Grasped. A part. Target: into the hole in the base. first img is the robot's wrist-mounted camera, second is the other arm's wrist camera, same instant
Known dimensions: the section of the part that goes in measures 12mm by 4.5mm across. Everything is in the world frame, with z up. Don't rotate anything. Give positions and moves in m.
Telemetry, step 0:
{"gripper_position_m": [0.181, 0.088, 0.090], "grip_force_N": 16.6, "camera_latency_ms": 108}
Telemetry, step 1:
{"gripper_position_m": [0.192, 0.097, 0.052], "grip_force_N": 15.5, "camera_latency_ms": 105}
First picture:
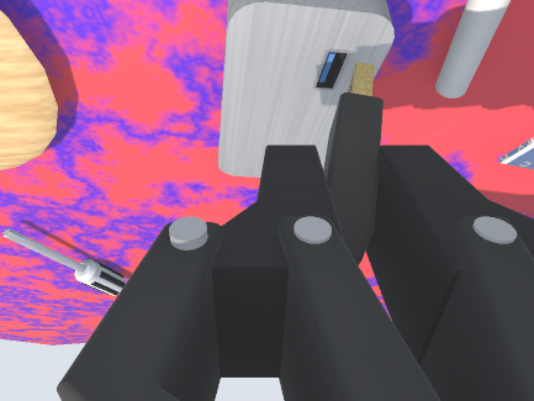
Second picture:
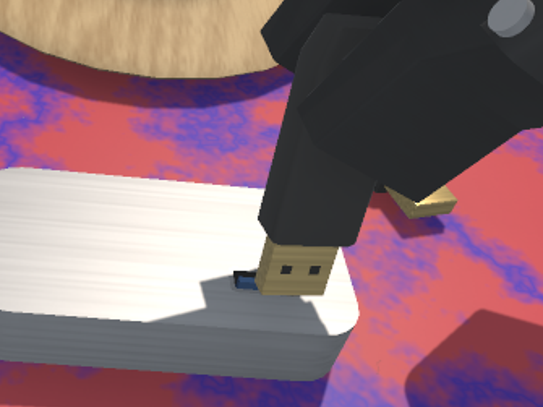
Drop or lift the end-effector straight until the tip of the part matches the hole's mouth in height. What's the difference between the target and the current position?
[0.000, 0.000, -0.005]

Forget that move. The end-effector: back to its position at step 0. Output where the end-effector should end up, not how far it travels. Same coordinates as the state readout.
[0.181, 0.088, 0.090]
